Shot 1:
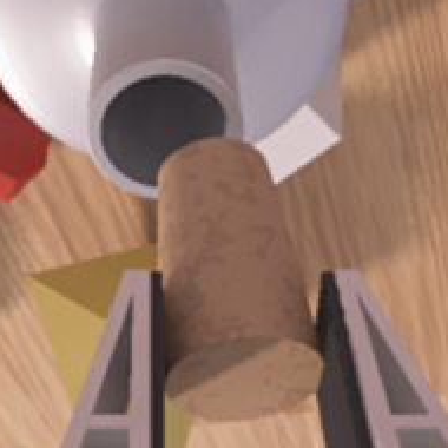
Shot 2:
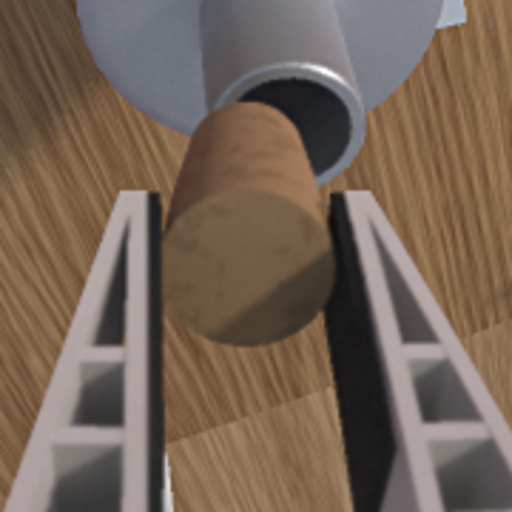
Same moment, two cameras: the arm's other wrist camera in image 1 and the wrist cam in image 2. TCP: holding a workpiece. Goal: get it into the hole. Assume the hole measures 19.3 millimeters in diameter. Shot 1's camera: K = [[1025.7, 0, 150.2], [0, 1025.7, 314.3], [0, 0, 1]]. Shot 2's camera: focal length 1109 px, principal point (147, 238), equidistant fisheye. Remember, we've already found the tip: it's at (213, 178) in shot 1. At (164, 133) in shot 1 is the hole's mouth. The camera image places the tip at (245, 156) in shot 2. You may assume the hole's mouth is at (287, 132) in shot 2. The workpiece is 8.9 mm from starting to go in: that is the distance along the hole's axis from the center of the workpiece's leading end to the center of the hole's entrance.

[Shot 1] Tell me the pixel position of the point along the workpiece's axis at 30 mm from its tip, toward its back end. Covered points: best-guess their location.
(240, 352)
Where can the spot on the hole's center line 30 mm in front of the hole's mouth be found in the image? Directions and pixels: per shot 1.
(167, 255)
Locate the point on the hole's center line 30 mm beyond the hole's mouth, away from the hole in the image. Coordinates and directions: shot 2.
(310, 268)
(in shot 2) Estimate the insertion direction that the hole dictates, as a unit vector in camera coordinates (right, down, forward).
[0.00, -0.65, 0.76]
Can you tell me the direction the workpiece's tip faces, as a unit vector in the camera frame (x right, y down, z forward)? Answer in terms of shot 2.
[0.08, -0.44, 0.89]
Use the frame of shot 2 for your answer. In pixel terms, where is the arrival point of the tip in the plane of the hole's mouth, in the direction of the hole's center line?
(241, 120)
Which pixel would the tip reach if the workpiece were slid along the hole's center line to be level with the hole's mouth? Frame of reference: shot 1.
(210, 146)
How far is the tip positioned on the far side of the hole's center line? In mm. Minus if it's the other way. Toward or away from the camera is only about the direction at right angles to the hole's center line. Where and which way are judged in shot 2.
-3
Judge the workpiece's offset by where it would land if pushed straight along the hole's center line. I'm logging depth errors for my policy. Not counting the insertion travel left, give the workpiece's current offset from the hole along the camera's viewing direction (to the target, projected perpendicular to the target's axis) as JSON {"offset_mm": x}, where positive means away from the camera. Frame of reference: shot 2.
{"offset_mm": -3}
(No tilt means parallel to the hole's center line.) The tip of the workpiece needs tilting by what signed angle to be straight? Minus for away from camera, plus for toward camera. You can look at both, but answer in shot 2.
+14.7°
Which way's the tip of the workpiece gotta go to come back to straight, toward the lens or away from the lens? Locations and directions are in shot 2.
Toward
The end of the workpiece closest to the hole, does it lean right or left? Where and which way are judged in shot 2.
It leans right.
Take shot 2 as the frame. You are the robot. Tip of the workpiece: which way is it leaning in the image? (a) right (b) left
a
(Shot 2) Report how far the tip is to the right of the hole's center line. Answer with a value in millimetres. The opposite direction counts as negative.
-6
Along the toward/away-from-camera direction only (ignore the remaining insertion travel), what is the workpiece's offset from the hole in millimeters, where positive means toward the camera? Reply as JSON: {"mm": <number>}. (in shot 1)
{"mm": -3}
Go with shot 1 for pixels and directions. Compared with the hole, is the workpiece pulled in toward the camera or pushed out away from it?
Pushed out
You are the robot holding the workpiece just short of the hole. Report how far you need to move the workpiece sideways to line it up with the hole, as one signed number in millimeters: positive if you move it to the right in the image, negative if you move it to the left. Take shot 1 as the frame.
-7 mm
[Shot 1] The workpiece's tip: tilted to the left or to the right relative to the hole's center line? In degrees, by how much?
Left, 3.5 degrees
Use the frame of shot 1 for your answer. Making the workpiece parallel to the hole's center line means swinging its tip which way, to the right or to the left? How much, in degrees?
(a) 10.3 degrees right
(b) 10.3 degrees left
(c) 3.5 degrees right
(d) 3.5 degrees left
c
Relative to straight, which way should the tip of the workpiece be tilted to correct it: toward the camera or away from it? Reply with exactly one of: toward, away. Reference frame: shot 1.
away
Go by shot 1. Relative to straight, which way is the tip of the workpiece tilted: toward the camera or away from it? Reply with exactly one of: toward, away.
toward
